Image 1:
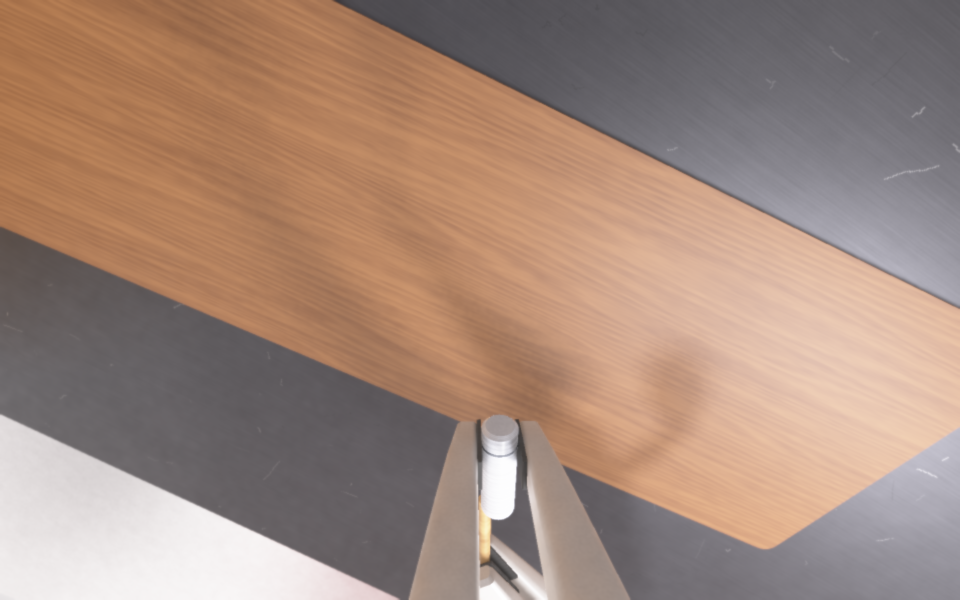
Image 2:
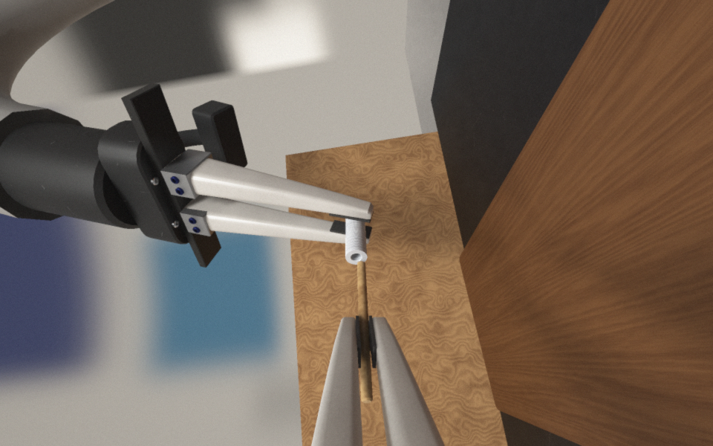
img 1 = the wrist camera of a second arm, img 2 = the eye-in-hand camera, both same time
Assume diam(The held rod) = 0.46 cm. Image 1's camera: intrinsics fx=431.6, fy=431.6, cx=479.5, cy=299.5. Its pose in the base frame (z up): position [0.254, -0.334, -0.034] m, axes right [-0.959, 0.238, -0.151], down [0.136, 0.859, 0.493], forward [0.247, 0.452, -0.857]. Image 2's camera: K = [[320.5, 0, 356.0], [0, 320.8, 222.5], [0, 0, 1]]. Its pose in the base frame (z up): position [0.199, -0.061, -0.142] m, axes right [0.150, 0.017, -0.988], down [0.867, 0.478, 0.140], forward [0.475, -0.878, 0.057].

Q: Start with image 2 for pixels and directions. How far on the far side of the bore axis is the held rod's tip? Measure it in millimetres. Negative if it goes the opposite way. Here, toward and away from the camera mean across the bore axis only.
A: +4.5
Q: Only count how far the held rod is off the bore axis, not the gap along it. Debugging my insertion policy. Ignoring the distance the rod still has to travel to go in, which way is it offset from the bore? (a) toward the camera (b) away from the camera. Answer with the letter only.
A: b
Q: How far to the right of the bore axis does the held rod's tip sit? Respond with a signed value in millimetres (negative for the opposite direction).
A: +2.5
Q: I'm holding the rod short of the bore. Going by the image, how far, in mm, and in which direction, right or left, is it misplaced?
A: 2.5 mm, right
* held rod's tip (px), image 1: [484, 497]
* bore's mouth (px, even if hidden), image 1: [497, 504]
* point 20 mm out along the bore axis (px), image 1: [496, 539]
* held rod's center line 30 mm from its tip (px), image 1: [484, 548]
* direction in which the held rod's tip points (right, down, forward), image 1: [0.00, -0.88, -0.47]
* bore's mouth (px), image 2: [356, 257]
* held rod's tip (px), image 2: [361, 262]
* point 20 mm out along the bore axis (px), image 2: [357, 288]
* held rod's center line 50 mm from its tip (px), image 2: [365, 353]
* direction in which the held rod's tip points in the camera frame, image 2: [-0.02, -0.68, 0.74]
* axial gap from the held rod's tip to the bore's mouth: 0.1 mm
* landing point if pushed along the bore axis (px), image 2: [361, 262]
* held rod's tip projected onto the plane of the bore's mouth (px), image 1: [484, 497]
